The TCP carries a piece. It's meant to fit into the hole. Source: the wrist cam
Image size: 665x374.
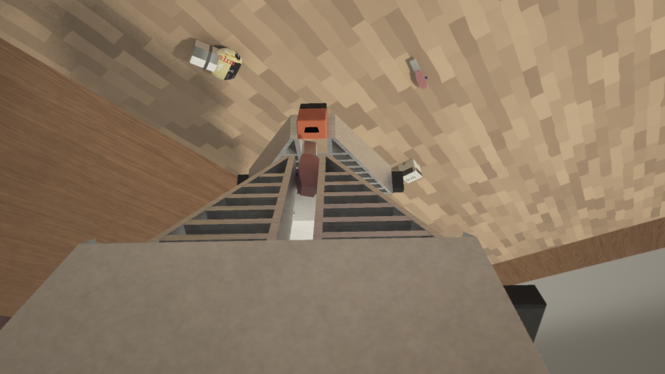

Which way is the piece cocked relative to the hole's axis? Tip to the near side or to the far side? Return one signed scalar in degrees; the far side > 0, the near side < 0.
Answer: 1

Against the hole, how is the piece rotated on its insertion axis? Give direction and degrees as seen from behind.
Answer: Clockwise 13°

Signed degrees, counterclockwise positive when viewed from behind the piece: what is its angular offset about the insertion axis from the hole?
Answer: -13

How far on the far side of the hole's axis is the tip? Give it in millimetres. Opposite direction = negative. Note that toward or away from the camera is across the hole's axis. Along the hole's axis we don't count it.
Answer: 3.9
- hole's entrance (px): [311, 129]
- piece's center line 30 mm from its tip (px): [308, 178]
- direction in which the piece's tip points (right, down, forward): [-0.03, -0.49, 0.87]
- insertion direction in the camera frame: [0.00, -0.49, 0.87]
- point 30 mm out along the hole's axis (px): [307, 162]
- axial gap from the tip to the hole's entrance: 5.0 mm
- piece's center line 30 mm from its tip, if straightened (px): [305, 179]
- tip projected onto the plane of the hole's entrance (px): [310, 138]
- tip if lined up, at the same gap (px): [310, 134]
